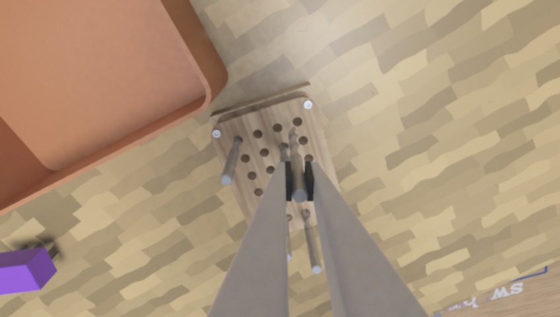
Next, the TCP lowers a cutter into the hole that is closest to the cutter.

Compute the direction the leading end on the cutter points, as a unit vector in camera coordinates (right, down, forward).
[0.00, -0.40, 0.92]
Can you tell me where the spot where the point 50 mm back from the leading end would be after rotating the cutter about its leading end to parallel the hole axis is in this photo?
(300, 166)
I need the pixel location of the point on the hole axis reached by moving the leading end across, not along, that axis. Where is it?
(299, 126)
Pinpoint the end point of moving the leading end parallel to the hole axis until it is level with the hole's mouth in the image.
(291, 125)
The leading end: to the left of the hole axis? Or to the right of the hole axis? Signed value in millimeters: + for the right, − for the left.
-4
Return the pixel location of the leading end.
(292, 131)
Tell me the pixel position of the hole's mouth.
(297, 121)
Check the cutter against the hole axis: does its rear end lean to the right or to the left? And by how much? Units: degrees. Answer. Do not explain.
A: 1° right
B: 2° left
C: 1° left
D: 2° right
B
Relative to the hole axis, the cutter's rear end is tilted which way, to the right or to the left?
Left
